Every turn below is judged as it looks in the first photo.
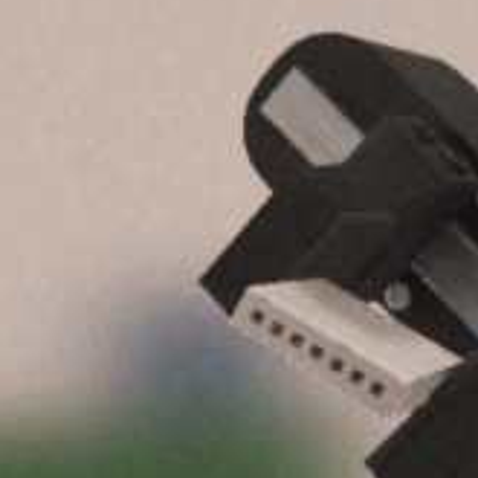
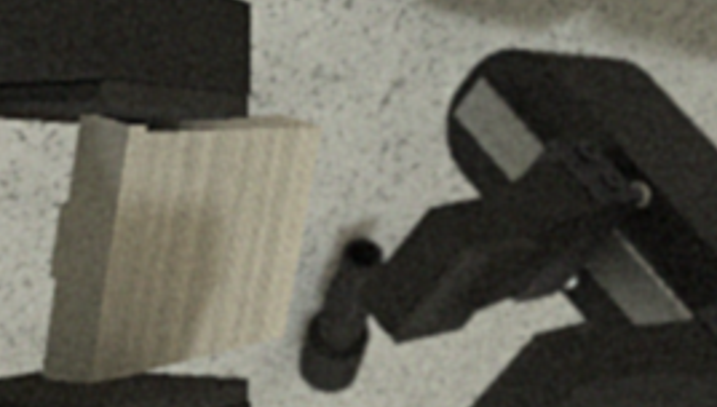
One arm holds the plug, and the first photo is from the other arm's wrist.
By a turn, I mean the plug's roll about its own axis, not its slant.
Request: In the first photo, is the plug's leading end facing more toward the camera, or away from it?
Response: Toward
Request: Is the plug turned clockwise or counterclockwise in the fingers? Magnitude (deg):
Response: 16 degrees counterclockwise
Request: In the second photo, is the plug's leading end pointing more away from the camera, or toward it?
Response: Away
